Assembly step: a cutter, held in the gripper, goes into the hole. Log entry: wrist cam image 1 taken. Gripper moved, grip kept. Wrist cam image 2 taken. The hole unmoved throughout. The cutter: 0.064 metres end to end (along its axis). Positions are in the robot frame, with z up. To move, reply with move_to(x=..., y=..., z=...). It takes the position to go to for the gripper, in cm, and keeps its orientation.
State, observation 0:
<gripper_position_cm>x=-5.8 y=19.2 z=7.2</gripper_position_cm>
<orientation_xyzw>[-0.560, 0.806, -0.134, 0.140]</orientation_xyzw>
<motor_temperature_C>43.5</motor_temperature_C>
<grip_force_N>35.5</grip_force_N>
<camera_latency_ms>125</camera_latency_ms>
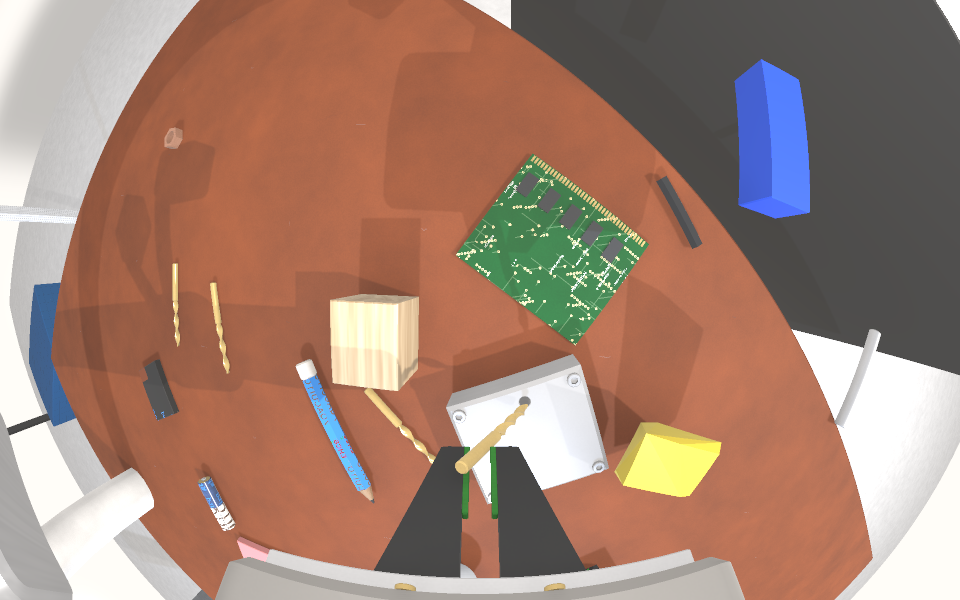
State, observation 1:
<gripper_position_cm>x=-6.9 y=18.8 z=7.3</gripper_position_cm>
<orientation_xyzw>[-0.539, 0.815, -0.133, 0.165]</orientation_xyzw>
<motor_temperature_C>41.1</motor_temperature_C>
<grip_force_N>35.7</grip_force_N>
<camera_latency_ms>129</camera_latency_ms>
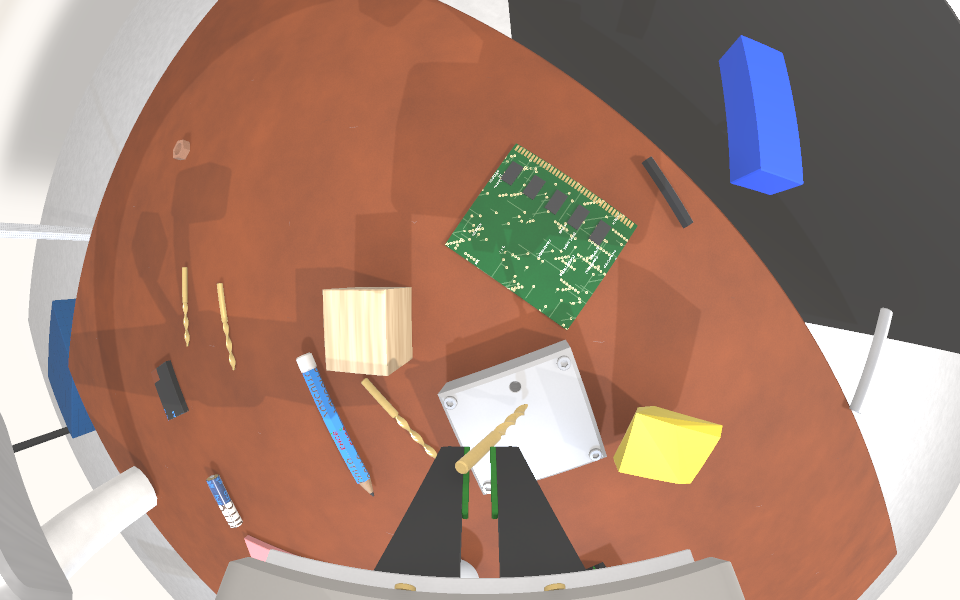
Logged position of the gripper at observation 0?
x=-5.8 y=19.2 z=7.2
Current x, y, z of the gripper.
x=-6.9 y=18.8 z=7.3
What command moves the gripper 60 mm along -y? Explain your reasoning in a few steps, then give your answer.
Now at x=-6.9 y=18.8 z=7.3
Move by x=0.0 y=-6.0 z=0.0
x: -6.9 + 0.0 = -6.9
y: 18.8 - 6.0 = 12.8
z: 7.3 + 0.0 = 7.3
Answer: move_to(x=-6.9, y=12.8, z=7.3)
